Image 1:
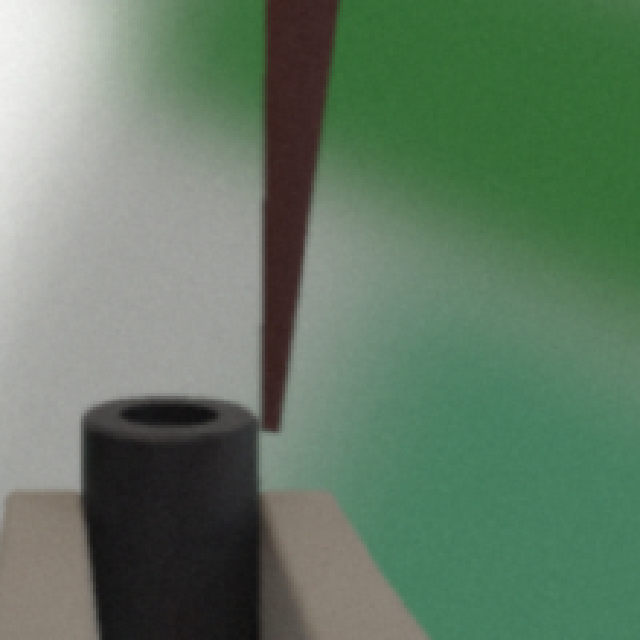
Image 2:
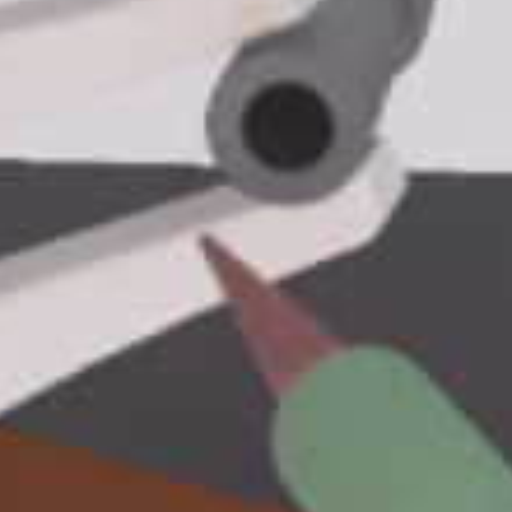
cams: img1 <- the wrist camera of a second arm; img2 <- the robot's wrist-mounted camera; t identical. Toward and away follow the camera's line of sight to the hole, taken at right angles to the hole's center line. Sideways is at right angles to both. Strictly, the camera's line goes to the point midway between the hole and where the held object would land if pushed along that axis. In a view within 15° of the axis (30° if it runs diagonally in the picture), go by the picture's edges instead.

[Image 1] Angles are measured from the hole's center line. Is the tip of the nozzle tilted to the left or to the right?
The tip is tilted to the left.
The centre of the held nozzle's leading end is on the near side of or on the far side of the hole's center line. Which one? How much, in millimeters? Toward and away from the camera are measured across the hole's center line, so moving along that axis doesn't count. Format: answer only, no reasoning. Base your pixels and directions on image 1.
8.7 mm to the near side
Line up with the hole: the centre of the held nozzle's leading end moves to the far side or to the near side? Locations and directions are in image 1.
far side
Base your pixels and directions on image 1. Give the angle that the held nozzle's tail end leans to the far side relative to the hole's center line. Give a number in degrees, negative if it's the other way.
20
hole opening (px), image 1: (169, 414)
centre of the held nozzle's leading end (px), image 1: (270, 431)
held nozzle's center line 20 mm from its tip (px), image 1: (290, 158)
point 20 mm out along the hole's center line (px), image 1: (166, 151)
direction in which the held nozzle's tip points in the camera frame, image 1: [-0.12, 0.95, -0.30]
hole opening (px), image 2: (287, 127)
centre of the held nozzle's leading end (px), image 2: (205, 241)
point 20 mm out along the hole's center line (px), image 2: (255, 194)
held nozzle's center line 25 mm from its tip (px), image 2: (281, 336)
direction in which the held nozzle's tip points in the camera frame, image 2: [-0.31, -0.16, 0.94]
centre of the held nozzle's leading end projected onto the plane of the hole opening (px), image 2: (207, 238)
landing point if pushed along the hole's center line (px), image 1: (270, 445)
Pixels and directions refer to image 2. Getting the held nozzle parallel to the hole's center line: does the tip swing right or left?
right
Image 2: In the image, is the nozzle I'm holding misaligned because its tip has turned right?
No
